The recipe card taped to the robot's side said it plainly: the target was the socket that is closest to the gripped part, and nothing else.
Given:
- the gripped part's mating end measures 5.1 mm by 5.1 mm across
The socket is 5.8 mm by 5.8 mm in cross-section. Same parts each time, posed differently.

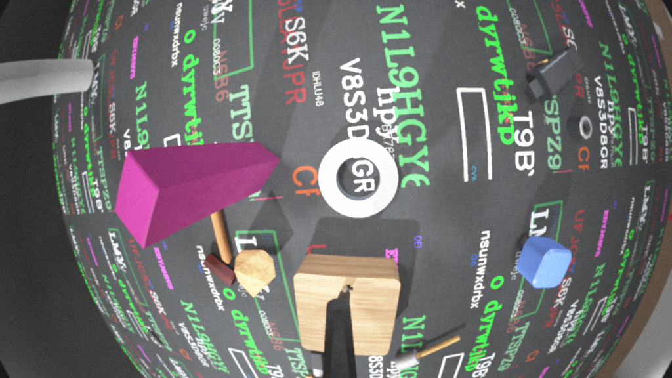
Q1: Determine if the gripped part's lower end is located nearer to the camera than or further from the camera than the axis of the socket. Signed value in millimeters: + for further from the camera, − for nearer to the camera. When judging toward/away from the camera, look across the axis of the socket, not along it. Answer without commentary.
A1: 0.2
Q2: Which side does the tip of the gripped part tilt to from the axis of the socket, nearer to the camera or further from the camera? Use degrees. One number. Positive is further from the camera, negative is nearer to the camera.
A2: 9
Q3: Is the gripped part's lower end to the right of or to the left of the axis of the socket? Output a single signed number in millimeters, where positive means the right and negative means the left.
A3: -1.2

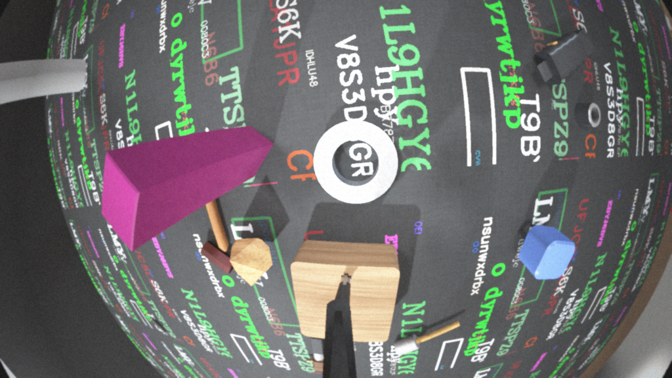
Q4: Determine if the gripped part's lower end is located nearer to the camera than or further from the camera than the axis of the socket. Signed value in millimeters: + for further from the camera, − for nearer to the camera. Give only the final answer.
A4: 0.0
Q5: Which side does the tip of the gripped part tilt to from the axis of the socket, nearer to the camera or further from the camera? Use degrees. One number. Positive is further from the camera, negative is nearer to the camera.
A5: 0
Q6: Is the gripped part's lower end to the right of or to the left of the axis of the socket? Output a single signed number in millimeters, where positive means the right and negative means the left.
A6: 0.0
